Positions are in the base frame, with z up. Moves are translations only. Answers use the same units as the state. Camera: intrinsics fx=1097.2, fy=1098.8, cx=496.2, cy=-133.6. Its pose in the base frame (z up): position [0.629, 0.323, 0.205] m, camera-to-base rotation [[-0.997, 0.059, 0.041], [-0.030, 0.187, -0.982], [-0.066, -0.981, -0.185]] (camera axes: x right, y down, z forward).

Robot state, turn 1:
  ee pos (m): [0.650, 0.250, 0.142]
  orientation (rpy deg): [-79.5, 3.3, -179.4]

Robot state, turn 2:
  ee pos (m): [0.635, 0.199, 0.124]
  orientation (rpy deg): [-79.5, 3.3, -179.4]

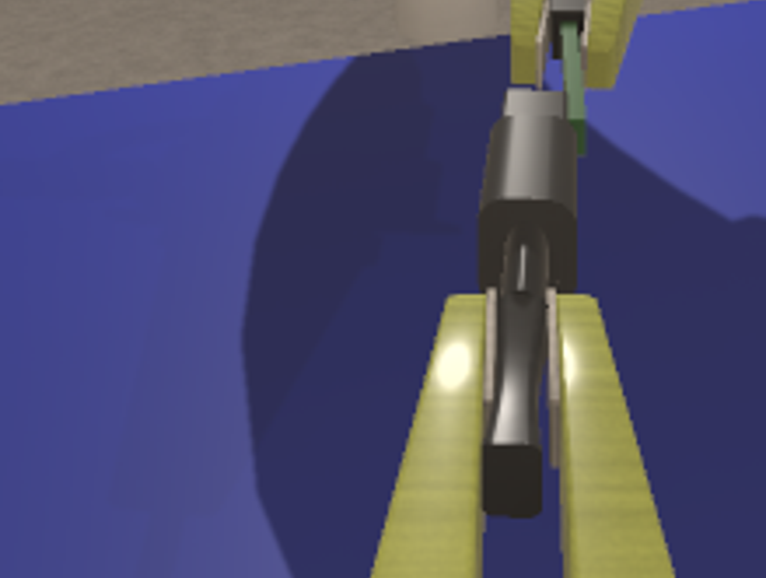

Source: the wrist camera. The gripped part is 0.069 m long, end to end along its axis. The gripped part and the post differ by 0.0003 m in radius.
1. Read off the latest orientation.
[-79.5, 3.3, -179.4]
